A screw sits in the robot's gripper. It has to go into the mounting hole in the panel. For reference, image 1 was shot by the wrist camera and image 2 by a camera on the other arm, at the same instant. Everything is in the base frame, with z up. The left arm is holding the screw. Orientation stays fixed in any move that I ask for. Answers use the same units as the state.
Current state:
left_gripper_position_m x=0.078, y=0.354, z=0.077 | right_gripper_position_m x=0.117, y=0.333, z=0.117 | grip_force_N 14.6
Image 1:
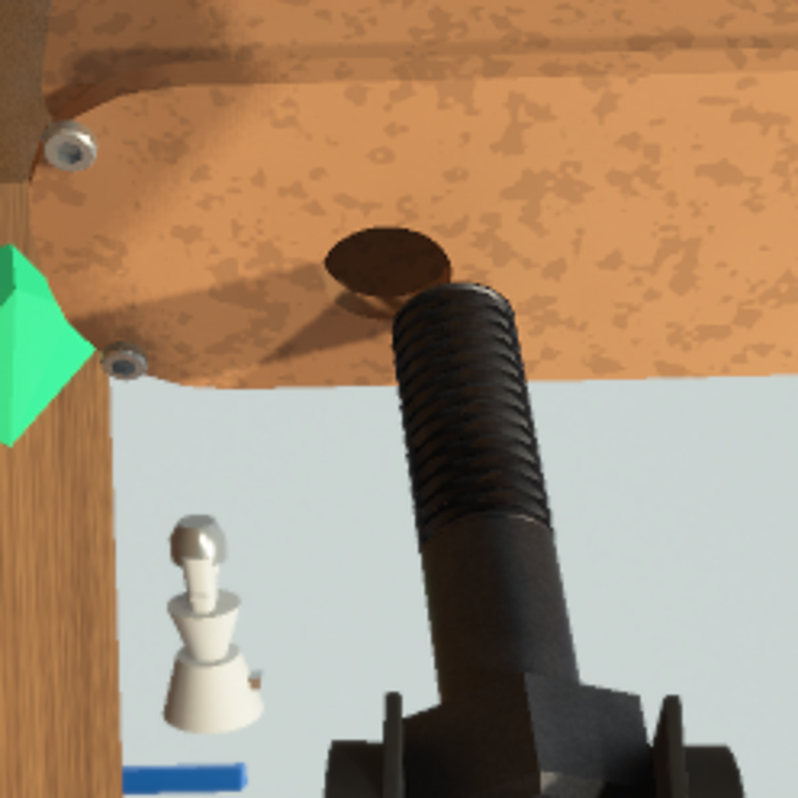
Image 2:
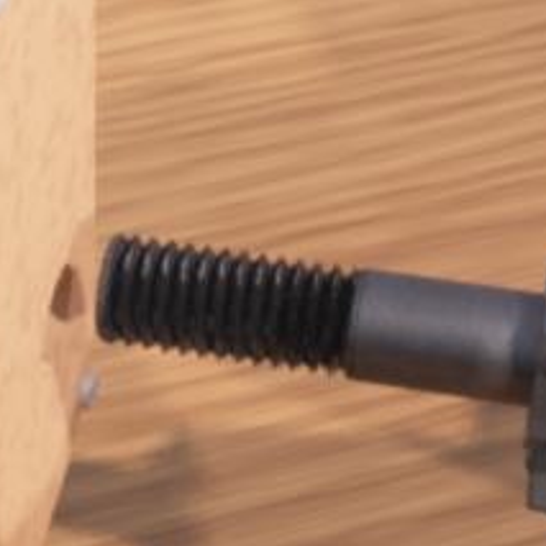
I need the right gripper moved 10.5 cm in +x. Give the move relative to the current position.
x=0.105, y=0.000, z=0.000
